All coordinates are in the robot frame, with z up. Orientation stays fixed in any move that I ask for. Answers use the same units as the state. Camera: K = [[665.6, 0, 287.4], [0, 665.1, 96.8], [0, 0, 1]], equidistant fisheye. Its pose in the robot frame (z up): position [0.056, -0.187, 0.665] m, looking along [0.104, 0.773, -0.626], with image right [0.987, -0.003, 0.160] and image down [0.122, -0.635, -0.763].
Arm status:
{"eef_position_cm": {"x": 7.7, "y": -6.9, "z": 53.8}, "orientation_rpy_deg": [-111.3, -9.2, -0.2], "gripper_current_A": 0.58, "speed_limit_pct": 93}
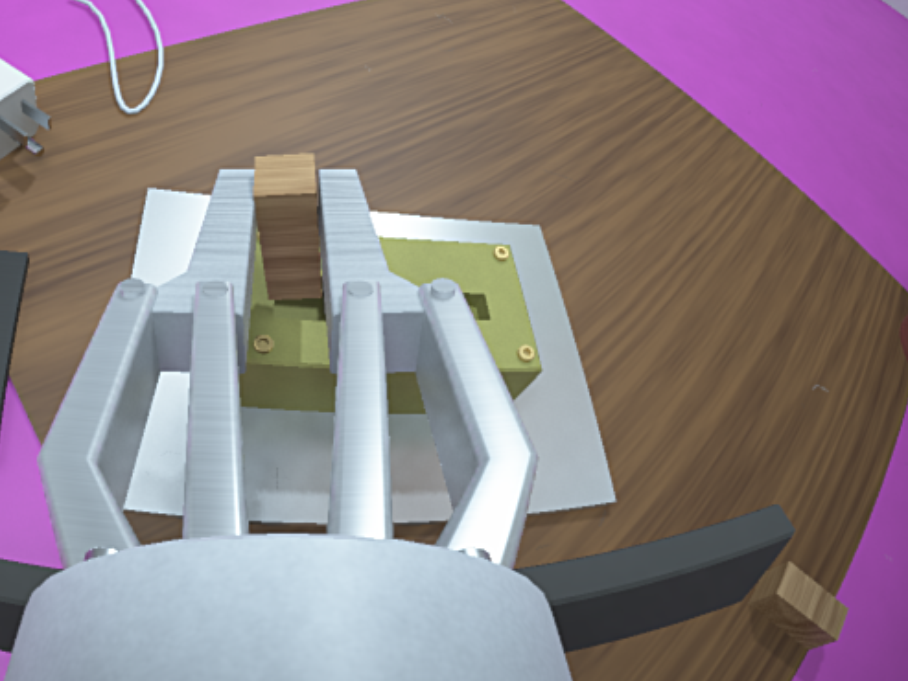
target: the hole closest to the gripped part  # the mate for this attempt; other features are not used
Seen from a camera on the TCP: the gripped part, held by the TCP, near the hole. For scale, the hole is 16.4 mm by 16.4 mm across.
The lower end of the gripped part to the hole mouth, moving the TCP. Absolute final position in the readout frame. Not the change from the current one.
{"x": 8.1, "y": -6.7, "z": 52.6}
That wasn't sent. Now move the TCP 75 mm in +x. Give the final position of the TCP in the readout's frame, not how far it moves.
{"x": 15.2, "y": -6.9, "z": 53.8}
